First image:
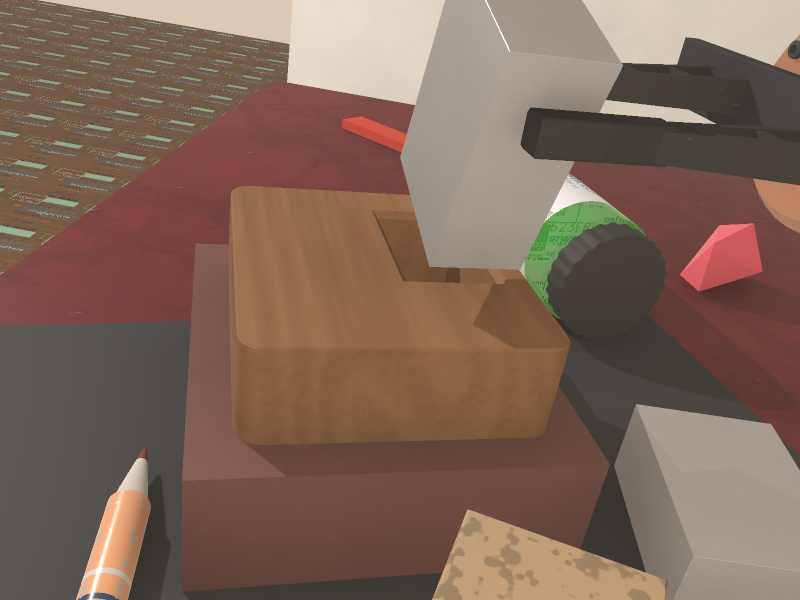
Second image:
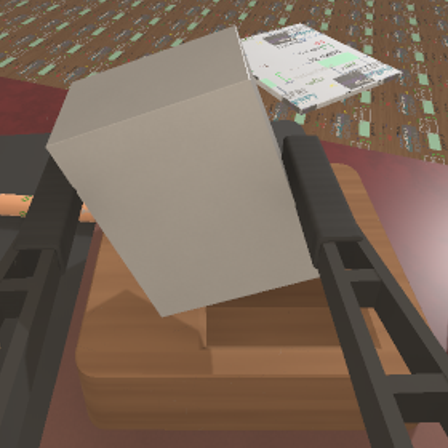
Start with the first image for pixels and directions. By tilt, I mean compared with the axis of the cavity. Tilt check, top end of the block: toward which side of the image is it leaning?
Right
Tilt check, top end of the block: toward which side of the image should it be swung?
Left
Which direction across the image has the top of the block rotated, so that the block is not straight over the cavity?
Right
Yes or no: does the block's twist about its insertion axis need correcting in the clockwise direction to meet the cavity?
Yes
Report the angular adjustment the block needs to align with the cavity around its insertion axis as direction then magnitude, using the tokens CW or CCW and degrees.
CW 2
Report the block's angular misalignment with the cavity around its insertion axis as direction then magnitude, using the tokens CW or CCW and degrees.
CCW 2
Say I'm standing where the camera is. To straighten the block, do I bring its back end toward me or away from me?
Away
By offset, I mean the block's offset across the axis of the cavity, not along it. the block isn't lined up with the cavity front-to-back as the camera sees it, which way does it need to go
back, away from the camera
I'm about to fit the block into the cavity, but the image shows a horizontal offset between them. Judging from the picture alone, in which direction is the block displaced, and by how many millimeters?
Right, 4.3 mm.
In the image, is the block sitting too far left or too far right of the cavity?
Right
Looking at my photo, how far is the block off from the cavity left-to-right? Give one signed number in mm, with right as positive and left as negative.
+4.3 mm
